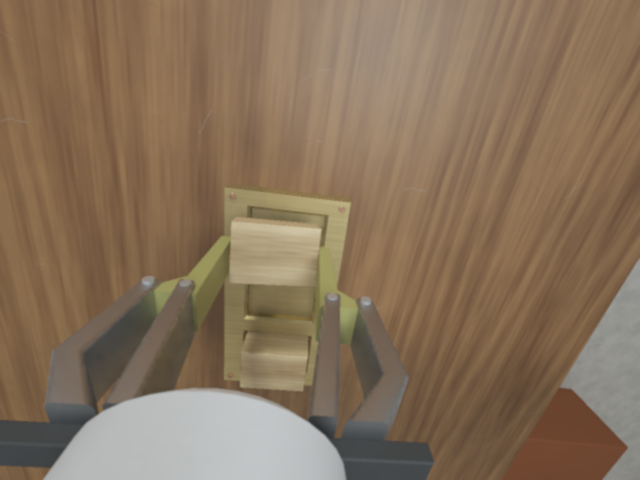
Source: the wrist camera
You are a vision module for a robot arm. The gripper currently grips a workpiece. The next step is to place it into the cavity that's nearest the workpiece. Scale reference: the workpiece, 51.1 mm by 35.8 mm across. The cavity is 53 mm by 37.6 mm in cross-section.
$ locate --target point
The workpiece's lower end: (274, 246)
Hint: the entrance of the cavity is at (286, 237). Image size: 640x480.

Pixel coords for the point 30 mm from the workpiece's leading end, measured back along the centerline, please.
(275, 255)

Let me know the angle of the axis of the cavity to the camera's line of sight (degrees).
21 degrees

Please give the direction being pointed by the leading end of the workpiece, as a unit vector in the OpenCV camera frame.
[-0.19, -0.19, 0.96]

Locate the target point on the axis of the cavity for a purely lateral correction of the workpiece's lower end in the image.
(284, 245)

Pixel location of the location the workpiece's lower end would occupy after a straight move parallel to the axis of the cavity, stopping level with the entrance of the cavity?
(277, 238)

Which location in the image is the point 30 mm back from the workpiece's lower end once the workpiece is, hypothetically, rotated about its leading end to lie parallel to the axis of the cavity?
(268, 265)

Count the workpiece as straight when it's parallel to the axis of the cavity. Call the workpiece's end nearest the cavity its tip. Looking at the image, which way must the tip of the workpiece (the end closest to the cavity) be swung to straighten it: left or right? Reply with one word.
right

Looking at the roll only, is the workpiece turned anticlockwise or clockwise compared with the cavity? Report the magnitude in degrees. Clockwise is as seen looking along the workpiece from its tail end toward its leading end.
0 degrees

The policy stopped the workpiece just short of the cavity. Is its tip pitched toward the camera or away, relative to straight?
Its tip is pitched away from the camera.

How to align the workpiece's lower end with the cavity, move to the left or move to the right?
Right

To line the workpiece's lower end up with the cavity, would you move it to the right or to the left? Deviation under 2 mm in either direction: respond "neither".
Right

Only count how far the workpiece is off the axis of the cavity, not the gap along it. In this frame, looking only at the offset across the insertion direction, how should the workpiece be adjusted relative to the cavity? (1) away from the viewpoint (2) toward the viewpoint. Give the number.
2

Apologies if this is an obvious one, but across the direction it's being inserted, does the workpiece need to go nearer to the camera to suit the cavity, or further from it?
nearer

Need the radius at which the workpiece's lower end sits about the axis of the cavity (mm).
6.7 mm
